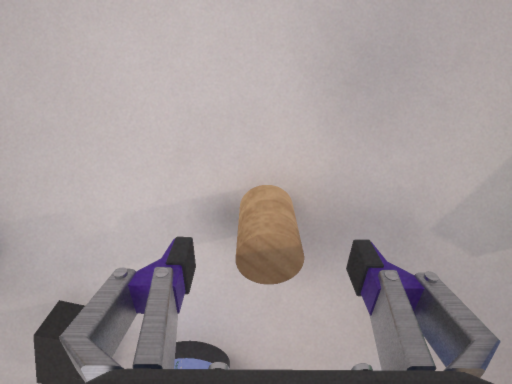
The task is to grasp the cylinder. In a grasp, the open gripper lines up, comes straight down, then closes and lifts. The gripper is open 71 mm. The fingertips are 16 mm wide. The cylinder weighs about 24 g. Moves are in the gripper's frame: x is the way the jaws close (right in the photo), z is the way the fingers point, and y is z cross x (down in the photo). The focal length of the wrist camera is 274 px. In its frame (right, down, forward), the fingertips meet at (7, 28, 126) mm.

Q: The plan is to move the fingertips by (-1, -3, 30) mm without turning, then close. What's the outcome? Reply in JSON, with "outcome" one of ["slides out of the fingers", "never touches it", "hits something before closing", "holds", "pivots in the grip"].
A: {"outcome": "holds"}

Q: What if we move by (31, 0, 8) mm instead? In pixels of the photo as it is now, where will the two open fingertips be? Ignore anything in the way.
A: (262, 242) and (408, 244)

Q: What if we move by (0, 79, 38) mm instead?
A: (214, 299) and (312, 300)

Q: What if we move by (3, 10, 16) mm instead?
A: (208, 244) and (342, 246)
